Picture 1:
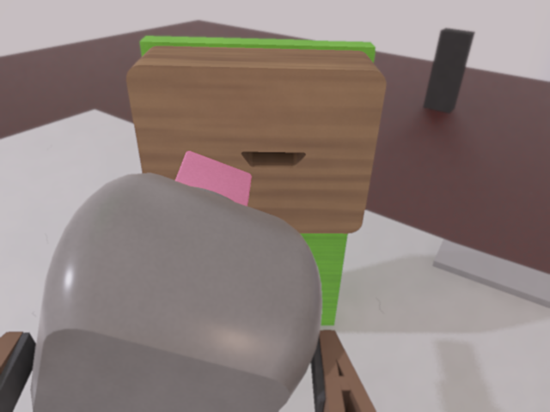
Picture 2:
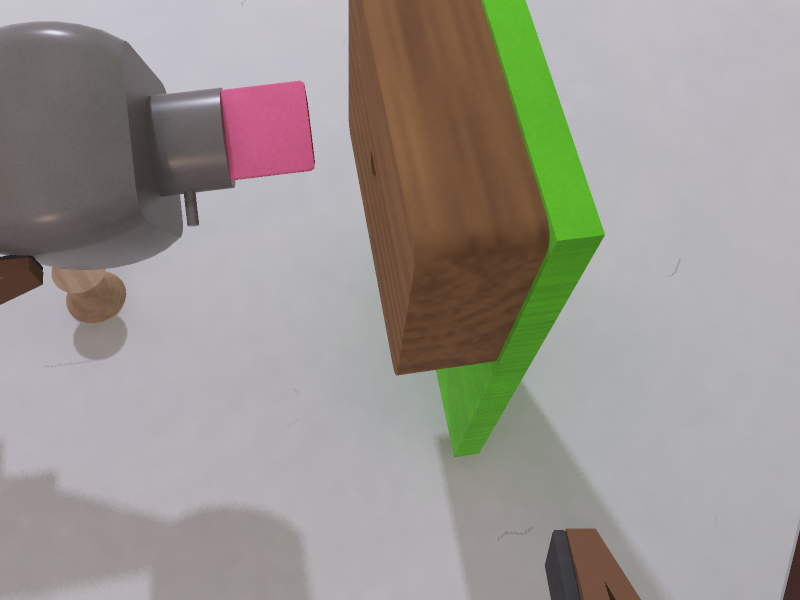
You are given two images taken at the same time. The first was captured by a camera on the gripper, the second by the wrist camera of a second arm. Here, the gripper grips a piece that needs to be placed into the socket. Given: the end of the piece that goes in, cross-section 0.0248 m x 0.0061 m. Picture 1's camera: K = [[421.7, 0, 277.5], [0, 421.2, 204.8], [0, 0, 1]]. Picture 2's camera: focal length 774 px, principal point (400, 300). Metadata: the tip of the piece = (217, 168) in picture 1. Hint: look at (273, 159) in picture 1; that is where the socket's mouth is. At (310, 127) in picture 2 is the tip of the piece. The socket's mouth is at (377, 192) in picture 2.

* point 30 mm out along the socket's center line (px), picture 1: (274, 200)
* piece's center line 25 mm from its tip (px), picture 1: (206, 212)
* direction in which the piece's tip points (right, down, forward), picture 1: [0.03, -0.63, 0.78]
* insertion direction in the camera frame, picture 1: [-0.02, -0.55, 0.84]
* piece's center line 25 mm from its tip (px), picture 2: (218, 138)
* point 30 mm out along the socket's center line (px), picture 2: (264, 205)
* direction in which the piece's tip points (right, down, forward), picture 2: [0.99, -0.12, 0.02]
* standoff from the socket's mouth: 15.3 mm
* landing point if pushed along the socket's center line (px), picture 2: (366, 122)
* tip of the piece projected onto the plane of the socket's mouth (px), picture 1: (221, 150)
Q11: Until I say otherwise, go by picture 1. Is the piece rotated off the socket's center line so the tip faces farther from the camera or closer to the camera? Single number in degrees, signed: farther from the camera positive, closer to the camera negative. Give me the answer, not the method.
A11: -6
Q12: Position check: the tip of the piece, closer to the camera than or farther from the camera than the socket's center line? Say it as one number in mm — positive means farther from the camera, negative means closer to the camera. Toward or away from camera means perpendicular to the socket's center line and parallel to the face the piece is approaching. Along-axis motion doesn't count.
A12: -2.2
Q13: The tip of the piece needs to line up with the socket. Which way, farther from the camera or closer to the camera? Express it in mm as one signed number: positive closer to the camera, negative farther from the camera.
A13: -2.2
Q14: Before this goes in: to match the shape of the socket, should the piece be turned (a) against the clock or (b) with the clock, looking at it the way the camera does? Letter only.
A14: a
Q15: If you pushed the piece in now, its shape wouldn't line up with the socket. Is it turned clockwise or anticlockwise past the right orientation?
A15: It's turned clockwise past it.
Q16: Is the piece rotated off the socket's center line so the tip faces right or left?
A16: right
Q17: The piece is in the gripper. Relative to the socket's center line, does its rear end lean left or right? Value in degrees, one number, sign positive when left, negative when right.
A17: 2
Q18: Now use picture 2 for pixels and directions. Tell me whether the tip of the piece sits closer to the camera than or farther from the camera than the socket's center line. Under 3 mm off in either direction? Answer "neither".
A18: farther
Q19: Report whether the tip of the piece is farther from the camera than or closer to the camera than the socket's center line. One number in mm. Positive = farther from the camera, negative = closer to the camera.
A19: 9.0
